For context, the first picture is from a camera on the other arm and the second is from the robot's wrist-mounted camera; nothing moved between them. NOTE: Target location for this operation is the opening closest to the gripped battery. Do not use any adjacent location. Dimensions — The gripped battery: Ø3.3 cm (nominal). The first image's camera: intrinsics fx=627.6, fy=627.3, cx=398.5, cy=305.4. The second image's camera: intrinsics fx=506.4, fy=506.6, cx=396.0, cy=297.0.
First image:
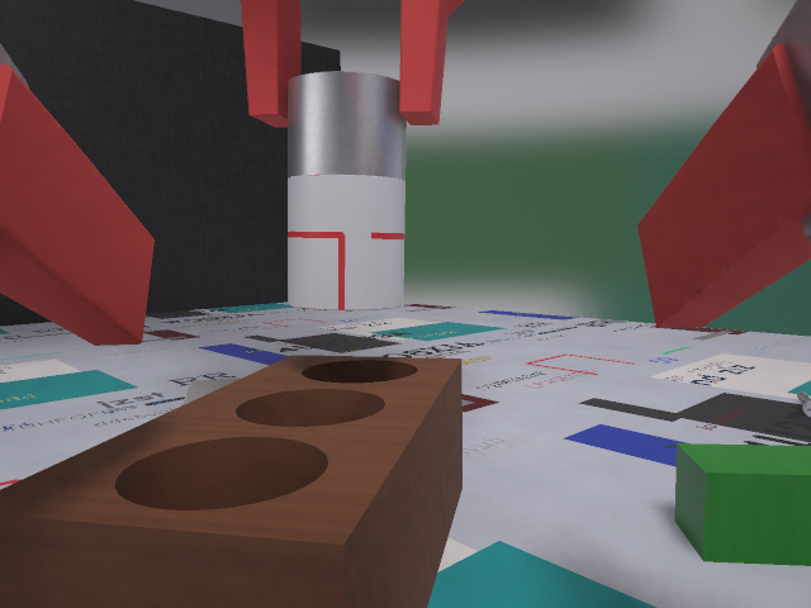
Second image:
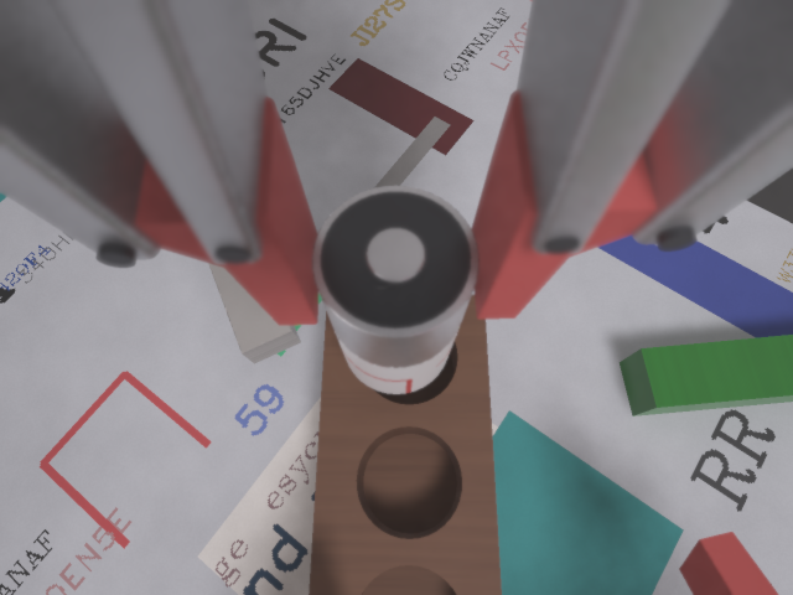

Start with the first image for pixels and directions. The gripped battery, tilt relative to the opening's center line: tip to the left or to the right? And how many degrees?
Left, 2 degrees

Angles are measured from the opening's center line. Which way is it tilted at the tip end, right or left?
left

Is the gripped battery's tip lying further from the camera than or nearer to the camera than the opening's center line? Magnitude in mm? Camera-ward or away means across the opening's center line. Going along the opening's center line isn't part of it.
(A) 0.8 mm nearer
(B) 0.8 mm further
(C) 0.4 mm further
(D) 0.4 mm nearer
B

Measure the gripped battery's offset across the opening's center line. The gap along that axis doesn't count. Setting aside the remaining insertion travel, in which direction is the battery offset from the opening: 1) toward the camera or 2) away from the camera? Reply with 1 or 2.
2

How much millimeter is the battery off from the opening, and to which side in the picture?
3.5 mm to the left

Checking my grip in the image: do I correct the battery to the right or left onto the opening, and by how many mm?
Right, 3.5 mm
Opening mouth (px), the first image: [359, 370]
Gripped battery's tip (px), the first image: [346, 304]
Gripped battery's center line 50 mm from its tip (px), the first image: [347, 126]
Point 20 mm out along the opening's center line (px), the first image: [358, 301]
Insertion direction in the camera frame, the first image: [0.02, 1.00, 0.10]
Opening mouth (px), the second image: [409, 355]
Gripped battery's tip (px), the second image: [396, 340]
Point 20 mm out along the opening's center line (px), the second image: [408, 339]
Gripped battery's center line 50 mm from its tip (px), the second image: [395, 278]
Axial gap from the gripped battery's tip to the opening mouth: 19.2 mm
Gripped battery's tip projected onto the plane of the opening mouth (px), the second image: [398, 356]
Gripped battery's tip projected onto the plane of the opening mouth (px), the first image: [347, 370]
